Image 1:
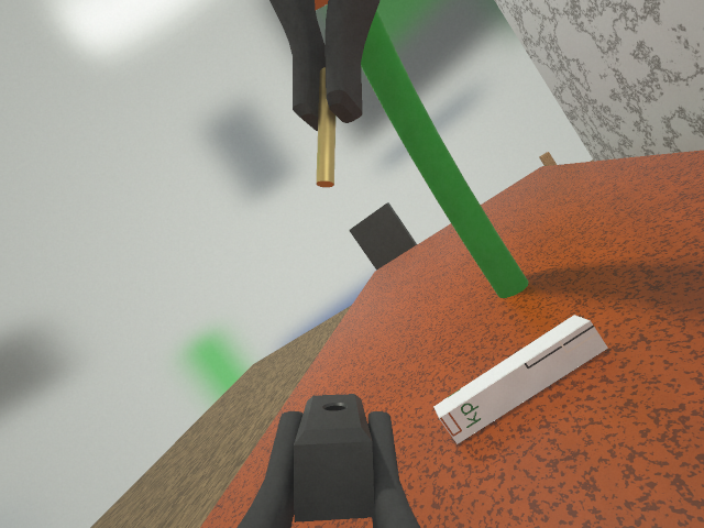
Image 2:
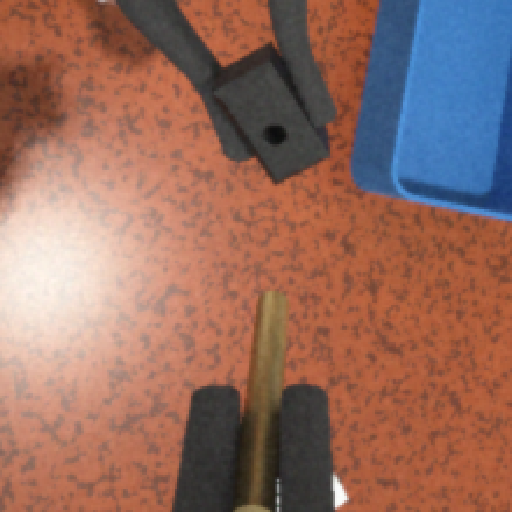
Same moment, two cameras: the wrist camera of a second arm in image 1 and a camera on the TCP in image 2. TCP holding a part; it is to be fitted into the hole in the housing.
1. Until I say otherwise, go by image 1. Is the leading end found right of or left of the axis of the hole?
Left
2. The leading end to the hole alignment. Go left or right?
Right
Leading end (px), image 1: [325, 184]
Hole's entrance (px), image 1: [335, 406]
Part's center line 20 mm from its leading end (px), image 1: [327, 115]
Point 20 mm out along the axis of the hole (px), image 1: [333, 325]
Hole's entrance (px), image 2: [274, 136]
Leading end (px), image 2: [273, 304]
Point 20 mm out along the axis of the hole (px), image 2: [272, 181]
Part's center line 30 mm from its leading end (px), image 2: [255, 497]
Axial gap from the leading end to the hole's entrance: 57.7 mm
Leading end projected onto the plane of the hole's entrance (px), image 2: [279, 131]
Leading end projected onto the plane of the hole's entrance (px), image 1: [328, 407]
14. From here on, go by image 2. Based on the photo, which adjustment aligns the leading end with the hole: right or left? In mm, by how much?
Left, 1.1 mm
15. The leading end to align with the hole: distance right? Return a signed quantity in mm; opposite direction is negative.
-1.1
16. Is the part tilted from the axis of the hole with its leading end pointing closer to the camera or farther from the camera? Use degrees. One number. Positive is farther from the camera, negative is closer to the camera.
-1
